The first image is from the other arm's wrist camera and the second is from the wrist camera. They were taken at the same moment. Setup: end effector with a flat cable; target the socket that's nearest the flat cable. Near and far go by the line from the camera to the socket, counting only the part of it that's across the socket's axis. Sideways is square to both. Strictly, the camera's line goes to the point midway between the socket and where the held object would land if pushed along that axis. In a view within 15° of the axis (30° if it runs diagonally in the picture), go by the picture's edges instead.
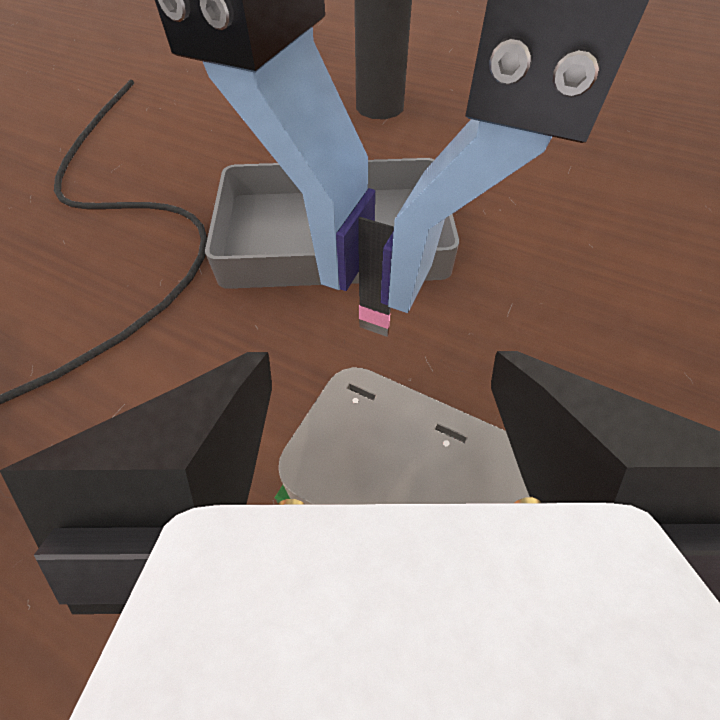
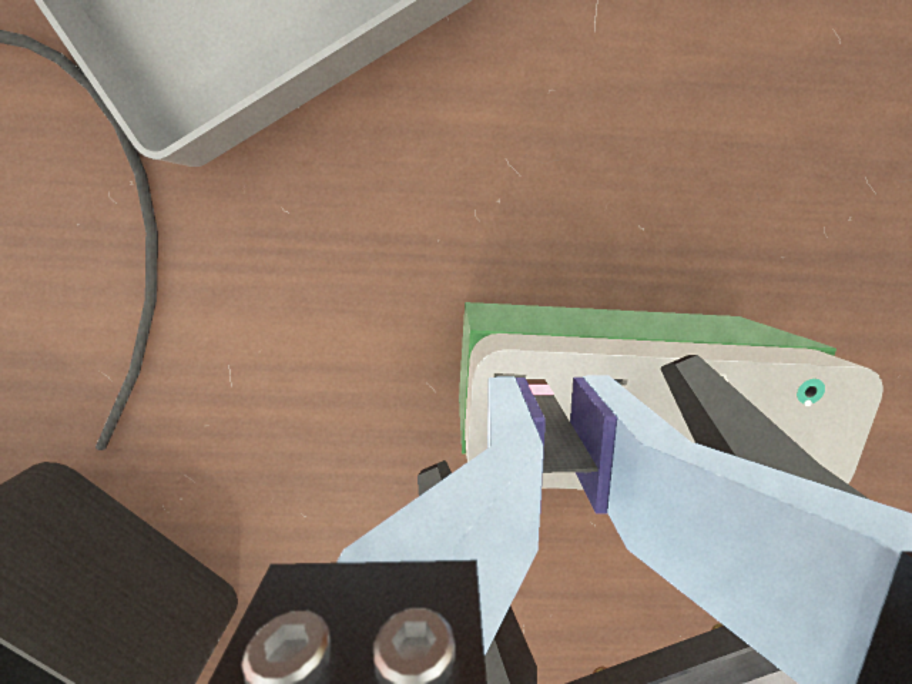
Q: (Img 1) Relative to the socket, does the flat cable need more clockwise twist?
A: Yes.
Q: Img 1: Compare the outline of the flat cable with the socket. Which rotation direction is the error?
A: Counterclockwise
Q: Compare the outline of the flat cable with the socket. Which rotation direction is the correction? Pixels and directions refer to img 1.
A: Clockwise
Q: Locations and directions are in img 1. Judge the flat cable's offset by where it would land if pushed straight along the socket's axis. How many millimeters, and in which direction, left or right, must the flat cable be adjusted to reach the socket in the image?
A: 4 mm, left
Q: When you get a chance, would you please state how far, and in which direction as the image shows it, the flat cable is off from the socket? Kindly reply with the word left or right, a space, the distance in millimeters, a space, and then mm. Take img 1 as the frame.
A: right 4 mm
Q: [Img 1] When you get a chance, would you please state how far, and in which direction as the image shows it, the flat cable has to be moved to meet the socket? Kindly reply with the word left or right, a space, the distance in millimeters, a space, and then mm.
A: left 4 mm
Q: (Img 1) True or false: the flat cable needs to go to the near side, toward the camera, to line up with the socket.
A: True
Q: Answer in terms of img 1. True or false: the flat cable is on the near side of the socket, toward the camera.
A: False
